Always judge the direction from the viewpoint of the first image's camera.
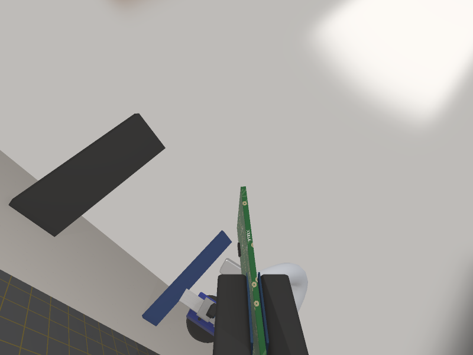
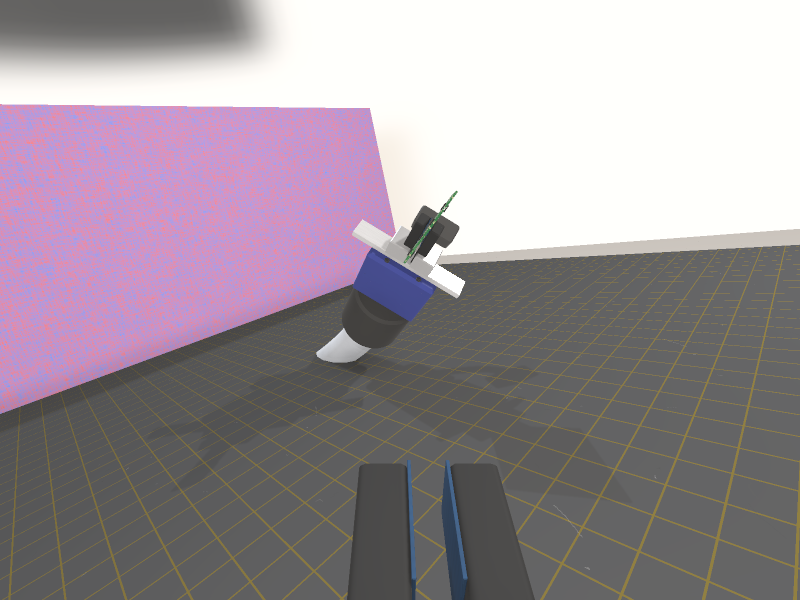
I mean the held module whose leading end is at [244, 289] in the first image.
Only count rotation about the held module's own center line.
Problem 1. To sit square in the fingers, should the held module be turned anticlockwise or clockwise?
Clockwise
